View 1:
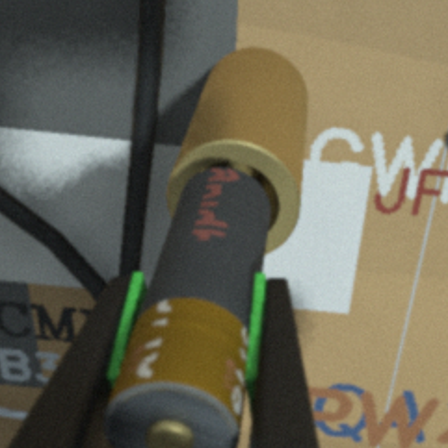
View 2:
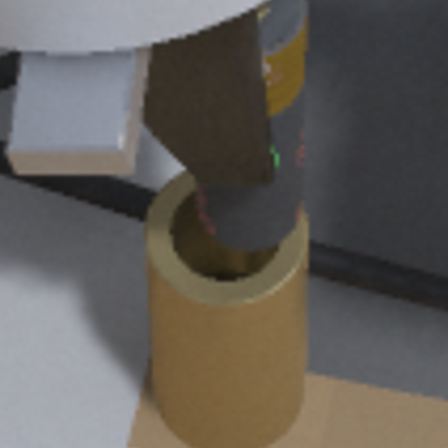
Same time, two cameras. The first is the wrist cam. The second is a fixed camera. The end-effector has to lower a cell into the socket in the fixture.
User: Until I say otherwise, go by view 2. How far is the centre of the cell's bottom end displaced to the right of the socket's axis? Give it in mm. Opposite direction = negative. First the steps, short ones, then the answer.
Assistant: Leading end at (249, 205), socket at (226, 230)
Gap along the axis ≈ 7.3 mm
Pushed straight in, it lands at (250, 231)
Its miss has a component of 23.8 px to the right
Scale that way ≈ 7.29 px/mm
Offset = 23.8 / 7.29 = 3.3 mm
So: +3.3
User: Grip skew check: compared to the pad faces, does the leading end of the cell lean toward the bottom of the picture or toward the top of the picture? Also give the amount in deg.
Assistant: Unclear from this view: probably between 17° up and 18° down. I'd look again from closer, or from another side.
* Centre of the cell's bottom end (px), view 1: (225, 208)
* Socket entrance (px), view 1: (233, 204)
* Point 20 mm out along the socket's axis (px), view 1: (219, 269)
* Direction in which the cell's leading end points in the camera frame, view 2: [0.01, 0.37, 0.93]
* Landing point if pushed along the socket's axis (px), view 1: (230, 186)
